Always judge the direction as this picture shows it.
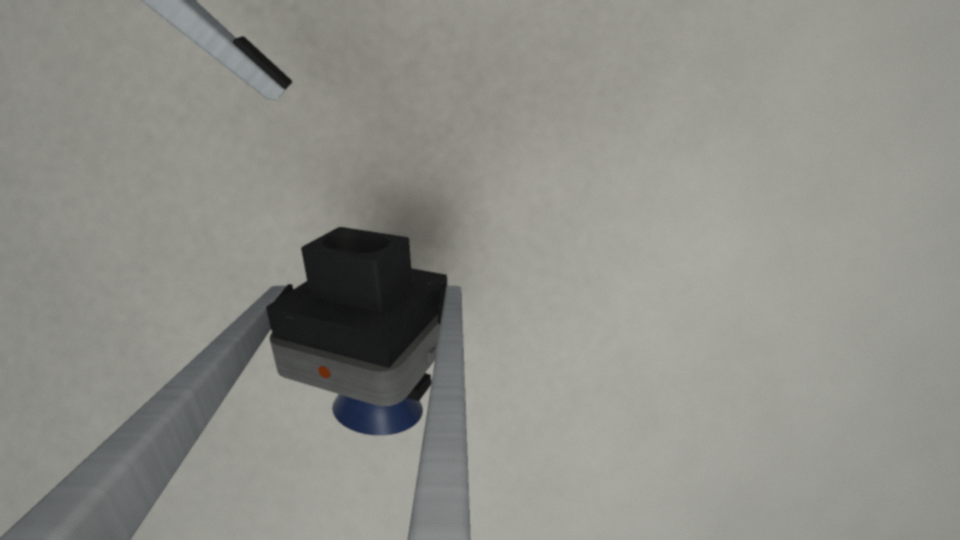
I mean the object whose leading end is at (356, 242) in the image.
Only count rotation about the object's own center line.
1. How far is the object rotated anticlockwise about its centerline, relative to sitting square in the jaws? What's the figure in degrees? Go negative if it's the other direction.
-21
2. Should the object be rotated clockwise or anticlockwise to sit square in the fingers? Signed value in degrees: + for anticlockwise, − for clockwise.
+21
